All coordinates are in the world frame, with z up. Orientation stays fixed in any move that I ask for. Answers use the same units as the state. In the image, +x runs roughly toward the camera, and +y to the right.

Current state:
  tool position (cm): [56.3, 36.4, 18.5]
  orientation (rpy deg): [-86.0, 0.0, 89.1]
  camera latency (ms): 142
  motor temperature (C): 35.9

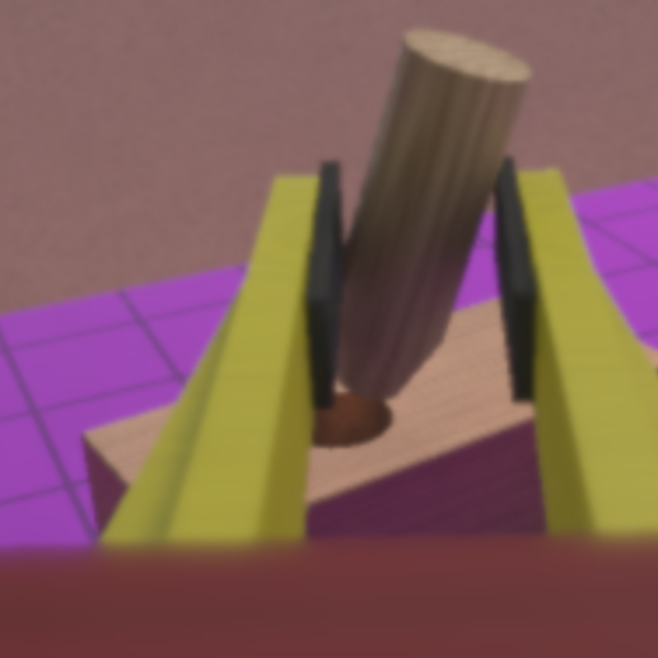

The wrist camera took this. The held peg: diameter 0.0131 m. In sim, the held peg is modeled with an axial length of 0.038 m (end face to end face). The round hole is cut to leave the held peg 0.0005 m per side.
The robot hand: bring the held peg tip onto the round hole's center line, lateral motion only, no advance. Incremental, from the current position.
[-1.4, -0.4, 0.0]
